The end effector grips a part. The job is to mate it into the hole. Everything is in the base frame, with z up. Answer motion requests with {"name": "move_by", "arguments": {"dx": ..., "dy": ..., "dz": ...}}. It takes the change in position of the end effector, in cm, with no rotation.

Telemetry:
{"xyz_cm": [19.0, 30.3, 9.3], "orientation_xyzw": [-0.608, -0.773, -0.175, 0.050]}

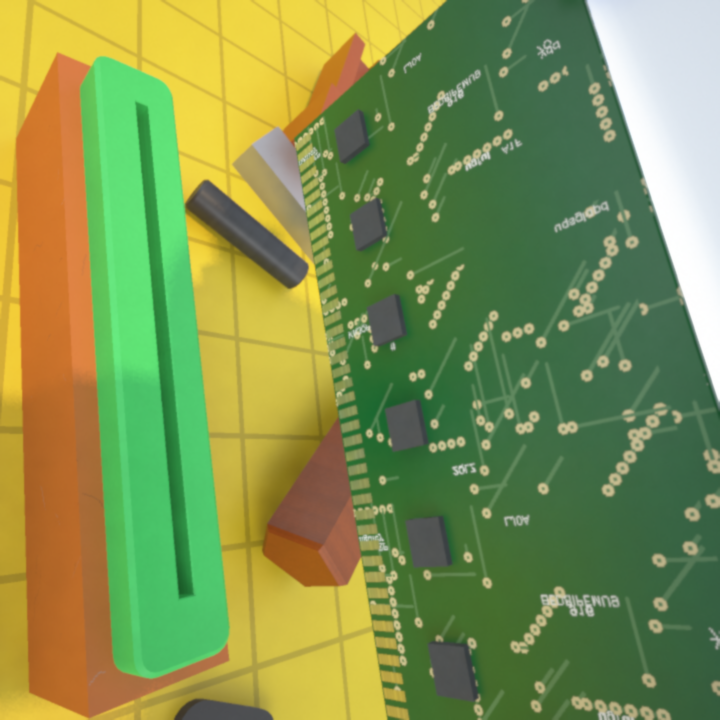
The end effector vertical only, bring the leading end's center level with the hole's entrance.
{"name": "move_by", "arguments": {"dx": 0.0, "dy": 0.0, "dz": -2.4}}

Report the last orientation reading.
[-0.608, -0.773, -0.175, 0.050]

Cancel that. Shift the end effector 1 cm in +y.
{"name": "move_by", "arguments": {"dx": 0.0, "dy": 1.0, "dz": 0.0}}
